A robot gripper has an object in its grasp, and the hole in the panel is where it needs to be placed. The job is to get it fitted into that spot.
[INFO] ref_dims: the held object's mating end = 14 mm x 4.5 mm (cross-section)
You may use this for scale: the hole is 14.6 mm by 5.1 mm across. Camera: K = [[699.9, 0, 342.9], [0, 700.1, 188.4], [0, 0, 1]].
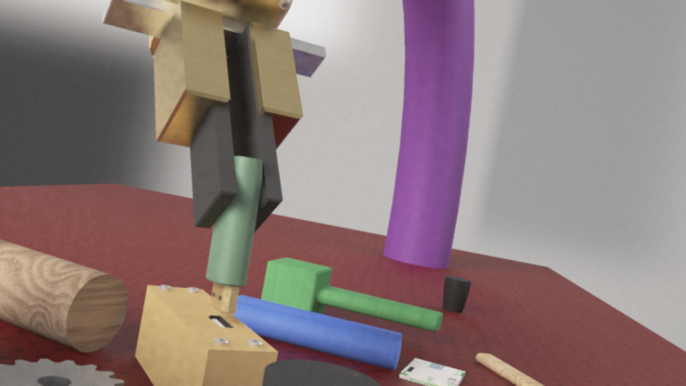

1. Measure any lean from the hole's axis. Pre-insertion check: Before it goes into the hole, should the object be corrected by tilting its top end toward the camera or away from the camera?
Its top end should be tilted 4° toward the camera.
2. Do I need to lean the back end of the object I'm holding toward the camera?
Yes.
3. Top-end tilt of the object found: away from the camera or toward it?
The top end is tilted 4° away from the camera.
